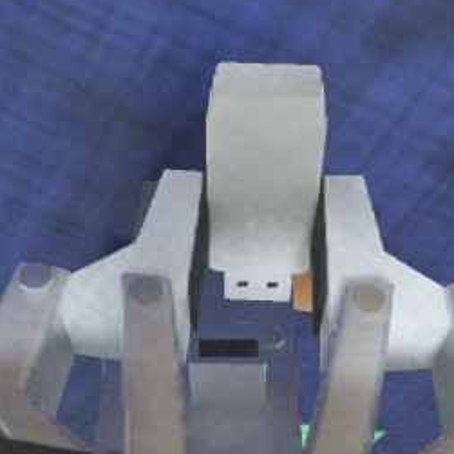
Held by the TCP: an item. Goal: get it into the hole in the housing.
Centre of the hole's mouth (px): (228, 348)
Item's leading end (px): (257, 291)
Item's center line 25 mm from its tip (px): (261, 209)
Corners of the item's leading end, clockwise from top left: (225, 280), (289, 282), (289, 301), (223, 299)
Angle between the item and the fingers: 90 degrees
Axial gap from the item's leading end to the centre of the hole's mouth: 20.8 mm
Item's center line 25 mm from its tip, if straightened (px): (261, 201)
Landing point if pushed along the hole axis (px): (254, 348)
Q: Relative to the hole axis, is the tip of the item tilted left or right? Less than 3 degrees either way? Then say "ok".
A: ok
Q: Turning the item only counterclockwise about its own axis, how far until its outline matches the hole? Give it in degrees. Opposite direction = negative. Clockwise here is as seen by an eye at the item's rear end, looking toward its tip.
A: +3
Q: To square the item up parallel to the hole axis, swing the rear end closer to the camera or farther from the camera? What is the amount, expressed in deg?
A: 4 degrees farther
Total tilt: 4 degrees
